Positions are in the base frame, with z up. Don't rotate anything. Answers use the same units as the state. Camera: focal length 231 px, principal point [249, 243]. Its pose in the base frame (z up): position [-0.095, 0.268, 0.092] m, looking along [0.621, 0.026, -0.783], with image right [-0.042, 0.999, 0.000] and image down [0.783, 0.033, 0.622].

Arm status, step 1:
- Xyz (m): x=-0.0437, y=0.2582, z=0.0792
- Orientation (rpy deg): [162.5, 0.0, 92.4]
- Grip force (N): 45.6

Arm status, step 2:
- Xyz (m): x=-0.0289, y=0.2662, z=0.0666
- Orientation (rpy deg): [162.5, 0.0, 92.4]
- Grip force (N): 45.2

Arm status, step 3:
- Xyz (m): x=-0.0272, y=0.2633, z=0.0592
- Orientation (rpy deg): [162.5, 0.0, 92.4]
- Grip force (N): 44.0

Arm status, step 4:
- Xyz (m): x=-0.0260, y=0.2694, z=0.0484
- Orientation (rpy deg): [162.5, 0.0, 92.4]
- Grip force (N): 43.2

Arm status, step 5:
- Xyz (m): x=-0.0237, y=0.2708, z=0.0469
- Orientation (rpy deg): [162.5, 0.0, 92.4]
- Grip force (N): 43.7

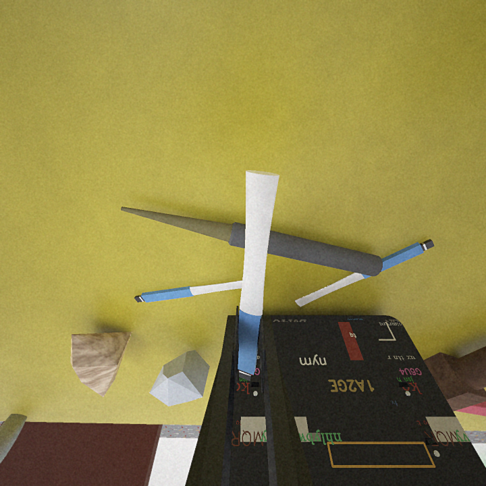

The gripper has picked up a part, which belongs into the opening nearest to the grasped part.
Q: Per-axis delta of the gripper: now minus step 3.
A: x=0.0035, y=0.0075, z=-0.0123
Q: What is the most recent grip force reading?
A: 43.7 N
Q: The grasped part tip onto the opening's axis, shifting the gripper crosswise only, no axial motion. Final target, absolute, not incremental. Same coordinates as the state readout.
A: x=-0.0239, y=0.2752, z=0.0386
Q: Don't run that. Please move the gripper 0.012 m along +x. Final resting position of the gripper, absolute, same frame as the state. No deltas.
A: x=-0.0117, y=0.2708, z=0.0469
